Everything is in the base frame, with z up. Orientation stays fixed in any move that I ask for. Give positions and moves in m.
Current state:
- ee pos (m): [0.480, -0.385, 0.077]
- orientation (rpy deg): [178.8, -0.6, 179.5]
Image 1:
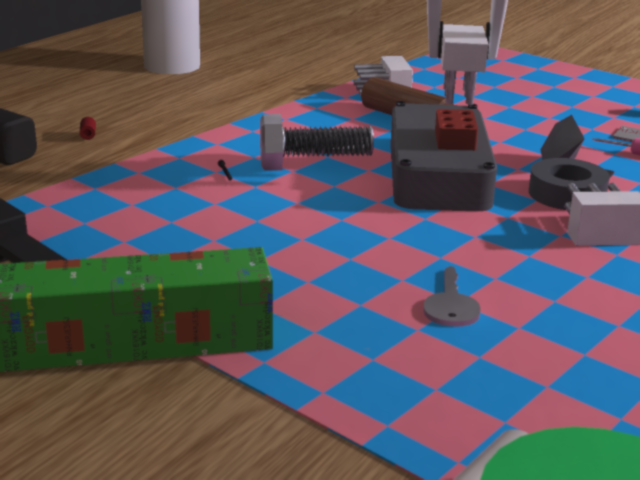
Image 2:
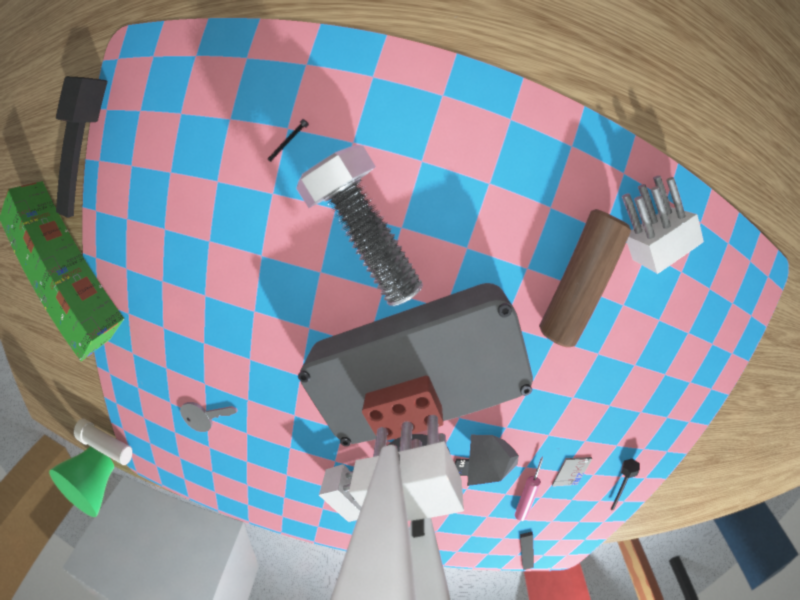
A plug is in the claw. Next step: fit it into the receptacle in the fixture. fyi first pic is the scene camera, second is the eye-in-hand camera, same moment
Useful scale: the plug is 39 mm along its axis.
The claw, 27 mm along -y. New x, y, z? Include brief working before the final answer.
Now at [0.480, -0.385, 0.077]
Move by [0.000, -0.027, 0.000]
x: 0.480 + 0.000 = 0.480
y: -0.385 - 0.027 = -0.412
z: 0.077 + 0.000 = 0.077
Answer: [0.480, -0.412, 0.077]
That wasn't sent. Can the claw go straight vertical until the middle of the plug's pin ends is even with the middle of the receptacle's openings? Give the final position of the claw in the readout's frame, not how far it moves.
[0.480, -0.385, 0.064]
